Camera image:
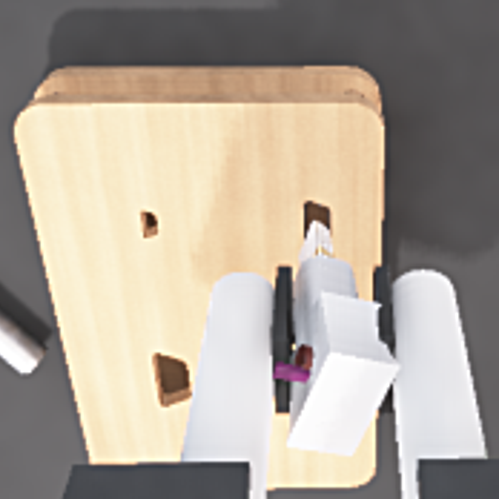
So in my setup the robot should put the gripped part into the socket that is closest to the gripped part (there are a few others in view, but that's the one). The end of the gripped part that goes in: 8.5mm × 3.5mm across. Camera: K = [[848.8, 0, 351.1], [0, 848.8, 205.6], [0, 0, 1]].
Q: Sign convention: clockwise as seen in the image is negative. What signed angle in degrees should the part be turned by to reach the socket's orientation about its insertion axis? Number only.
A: 21
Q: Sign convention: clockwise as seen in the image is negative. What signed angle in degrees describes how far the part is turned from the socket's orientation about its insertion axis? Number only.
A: -21
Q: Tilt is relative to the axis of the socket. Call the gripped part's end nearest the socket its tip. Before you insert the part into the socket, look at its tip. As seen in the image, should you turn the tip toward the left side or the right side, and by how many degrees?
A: The right side, 6 degrees
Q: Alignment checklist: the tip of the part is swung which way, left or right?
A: left
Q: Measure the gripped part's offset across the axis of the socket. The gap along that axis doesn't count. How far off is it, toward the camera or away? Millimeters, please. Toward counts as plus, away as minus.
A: +4 mm
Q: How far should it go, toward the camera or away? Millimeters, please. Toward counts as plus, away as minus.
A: -4 mm
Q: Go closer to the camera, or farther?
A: Farther.
